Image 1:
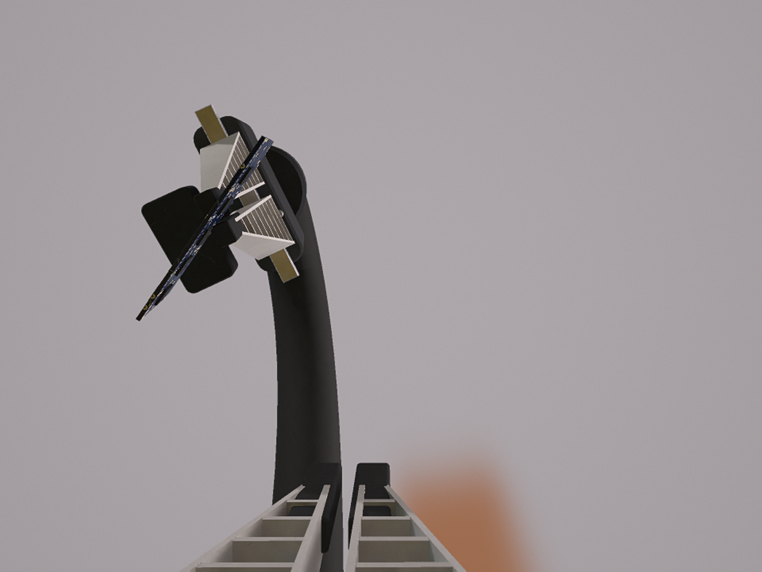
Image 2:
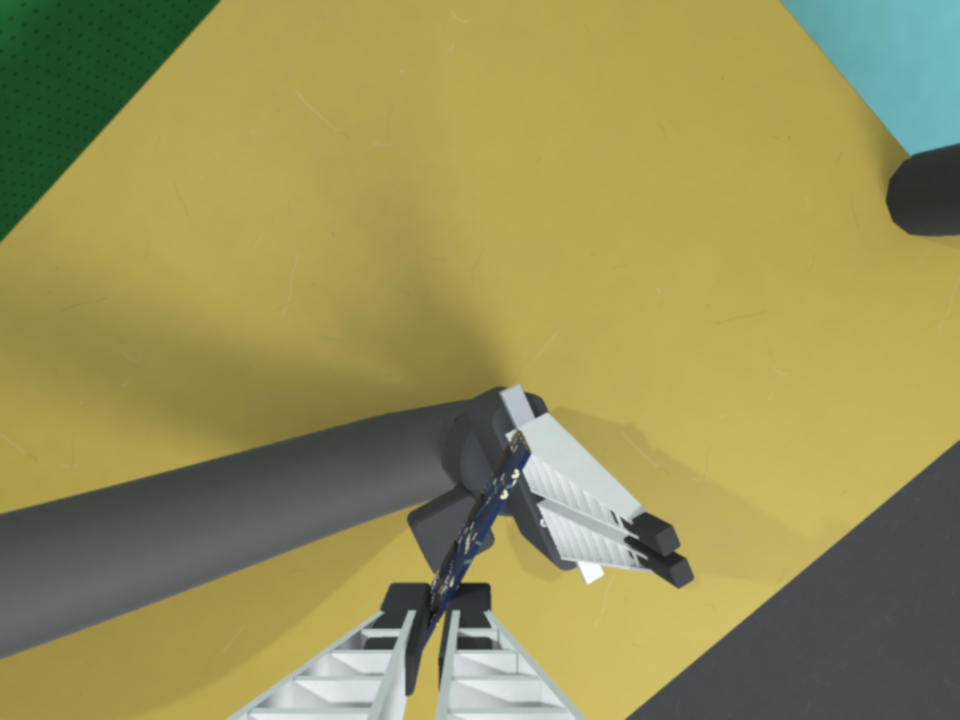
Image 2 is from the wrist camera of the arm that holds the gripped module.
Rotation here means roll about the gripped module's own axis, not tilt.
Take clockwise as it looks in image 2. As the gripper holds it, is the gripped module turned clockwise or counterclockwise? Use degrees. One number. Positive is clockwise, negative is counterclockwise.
29.0

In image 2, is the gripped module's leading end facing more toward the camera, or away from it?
away
